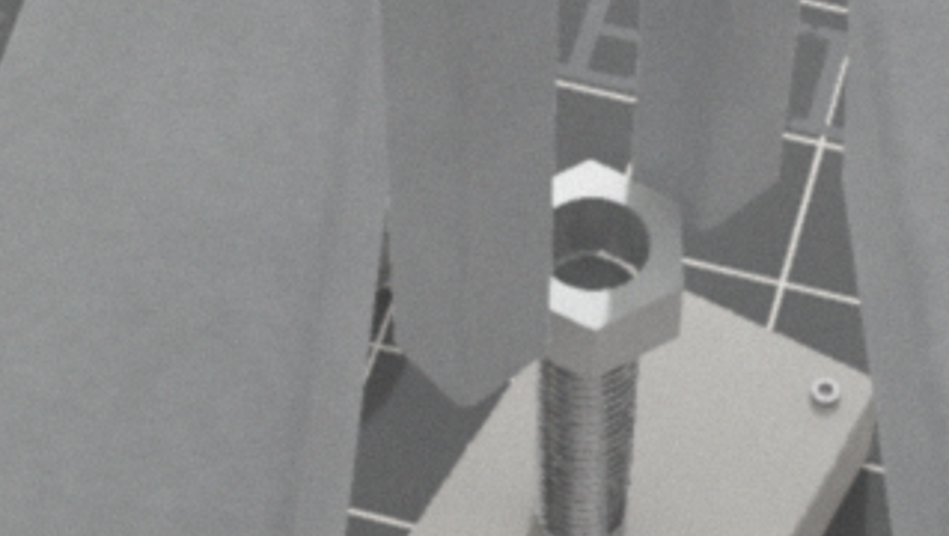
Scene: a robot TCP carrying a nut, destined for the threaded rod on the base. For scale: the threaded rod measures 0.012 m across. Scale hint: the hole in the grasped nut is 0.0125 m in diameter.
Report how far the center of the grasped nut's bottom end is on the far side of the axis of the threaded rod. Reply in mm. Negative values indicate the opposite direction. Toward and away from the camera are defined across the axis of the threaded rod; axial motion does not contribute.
-0.1
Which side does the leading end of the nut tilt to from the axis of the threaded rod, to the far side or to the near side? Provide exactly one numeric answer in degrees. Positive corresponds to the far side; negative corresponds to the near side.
0
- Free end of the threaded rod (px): x=590, y=296
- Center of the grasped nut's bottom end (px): x=589, y=296
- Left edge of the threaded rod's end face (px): x=538, y=294
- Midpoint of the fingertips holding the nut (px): x=590, y=257
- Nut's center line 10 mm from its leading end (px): x=592, y=244
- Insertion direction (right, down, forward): [-0.04, 0.62, 0.79]
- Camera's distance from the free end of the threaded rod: 32.4 cm
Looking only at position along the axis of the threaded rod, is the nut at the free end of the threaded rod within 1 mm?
Yes
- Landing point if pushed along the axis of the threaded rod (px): x=589, y=297
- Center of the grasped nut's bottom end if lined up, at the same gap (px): x=590, y=295
